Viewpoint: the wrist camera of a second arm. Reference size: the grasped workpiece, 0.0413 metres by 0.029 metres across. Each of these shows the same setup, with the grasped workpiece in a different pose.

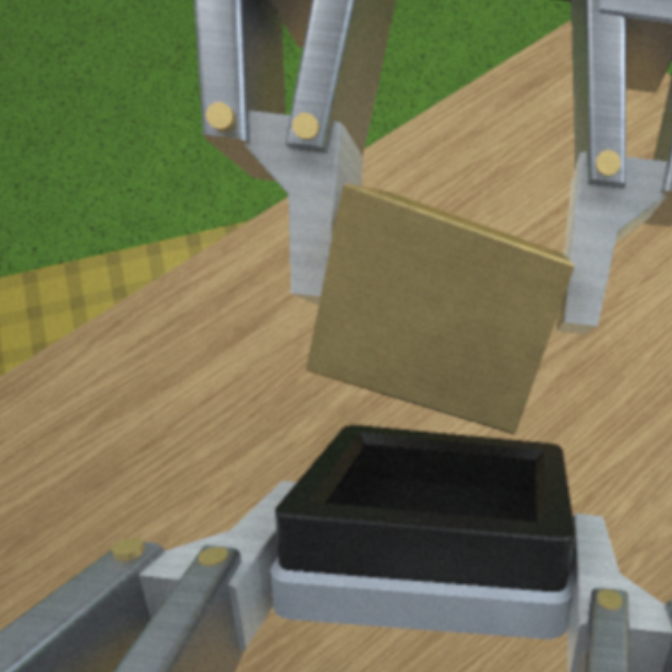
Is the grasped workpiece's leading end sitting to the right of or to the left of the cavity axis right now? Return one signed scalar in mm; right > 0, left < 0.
-4.5
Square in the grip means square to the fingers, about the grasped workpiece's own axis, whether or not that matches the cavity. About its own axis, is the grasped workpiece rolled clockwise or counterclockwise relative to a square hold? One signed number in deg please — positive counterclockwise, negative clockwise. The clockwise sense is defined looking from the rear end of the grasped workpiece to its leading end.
0
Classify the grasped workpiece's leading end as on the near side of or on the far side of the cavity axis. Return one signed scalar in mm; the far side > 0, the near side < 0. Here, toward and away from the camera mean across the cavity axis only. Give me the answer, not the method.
4.7

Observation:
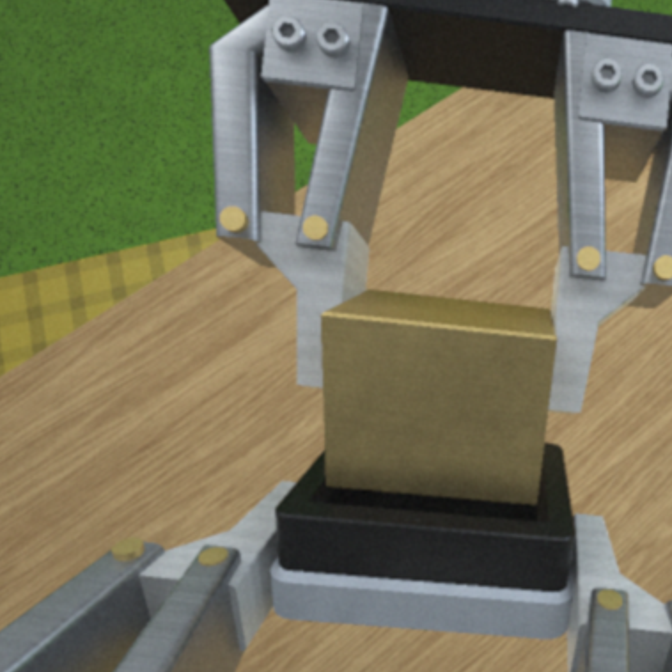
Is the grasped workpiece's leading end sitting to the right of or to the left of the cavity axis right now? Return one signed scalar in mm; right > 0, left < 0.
0.0
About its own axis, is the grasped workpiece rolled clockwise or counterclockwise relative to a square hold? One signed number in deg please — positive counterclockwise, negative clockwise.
0
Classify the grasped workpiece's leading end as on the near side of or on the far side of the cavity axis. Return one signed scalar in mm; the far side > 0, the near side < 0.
0.0
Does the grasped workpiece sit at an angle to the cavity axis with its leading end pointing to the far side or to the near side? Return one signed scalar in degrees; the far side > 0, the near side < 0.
0

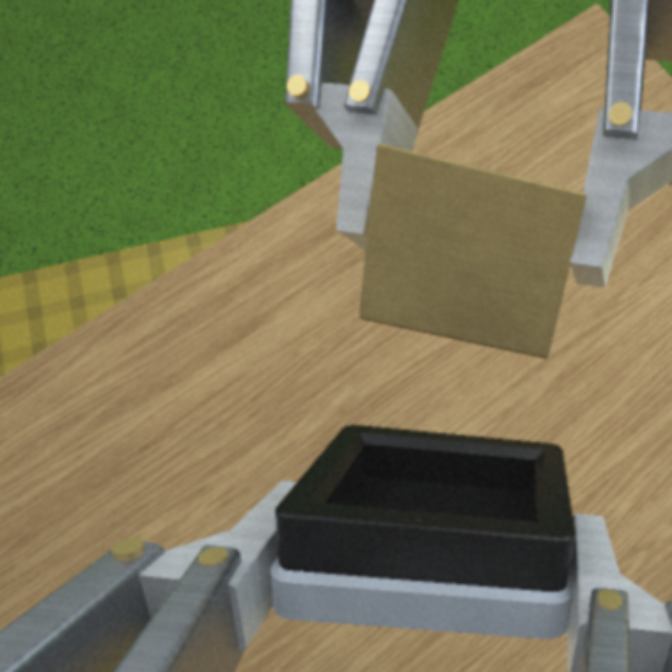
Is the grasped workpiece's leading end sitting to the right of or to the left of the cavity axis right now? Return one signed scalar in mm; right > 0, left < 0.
2.6
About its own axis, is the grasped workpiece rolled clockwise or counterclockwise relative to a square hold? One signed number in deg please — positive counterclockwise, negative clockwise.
14
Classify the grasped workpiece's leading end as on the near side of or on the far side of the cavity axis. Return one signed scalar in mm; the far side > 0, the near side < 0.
20.7
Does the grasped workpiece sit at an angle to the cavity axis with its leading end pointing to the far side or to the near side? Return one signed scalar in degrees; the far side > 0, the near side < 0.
1
